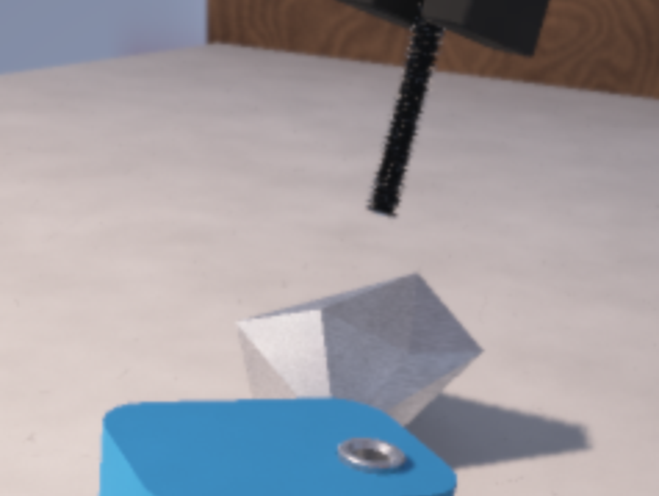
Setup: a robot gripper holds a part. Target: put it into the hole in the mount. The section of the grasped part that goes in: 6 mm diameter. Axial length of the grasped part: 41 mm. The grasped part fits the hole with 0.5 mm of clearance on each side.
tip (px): [380, 213]
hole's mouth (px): [372, 450]
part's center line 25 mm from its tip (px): [420, 59]
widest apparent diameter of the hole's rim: 38 px
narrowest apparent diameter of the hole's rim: 15 px
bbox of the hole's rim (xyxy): [353, 442, 391, 459]
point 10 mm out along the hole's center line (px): [381, 400]
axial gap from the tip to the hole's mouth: 40 mm
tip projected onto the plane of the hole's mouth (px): [345, 428]
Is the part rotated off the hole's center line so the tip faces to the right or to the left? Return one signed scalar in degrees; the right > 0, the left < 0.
-5
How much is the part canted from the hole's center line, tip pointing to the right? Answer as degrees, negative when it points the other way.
-5
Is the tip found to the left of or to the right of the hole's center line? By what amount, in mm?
left, 6 mm
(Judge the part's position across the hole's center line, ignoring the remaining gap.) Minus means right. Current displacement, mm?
6 mm
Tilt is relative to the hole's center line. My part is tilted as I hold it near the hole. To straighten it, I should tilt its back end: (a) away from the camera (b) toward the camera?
b
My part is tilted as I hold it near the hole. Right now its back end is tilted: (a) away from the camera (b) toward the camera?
a
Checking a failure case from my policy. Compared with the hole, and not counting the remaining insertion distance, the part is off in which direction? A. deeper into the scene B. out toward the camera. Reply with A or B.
A
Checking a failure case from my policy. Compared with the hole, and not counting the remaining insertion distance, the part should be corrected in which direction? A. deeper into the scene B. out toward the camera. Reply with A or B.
B
